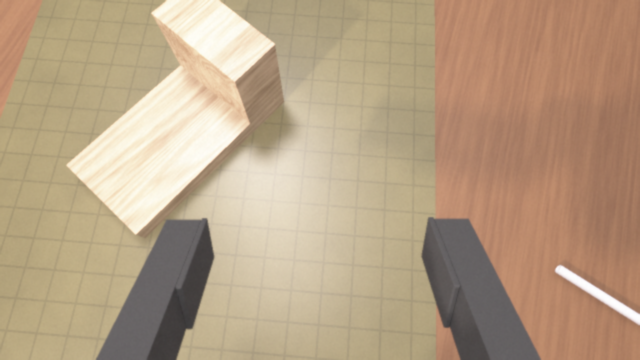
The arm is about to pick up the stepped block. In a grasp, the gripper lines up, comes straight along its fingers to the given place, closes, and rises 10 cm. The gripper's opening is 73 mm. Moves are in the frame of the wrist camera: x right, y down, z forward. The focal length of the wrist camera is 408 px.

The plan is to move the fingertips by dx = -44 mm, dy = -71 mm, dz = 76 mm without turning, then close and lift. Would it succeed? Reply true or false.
false

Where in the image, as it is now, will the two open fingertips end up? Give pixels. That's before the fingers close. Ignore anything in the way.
(166, 83) and (303, 83)
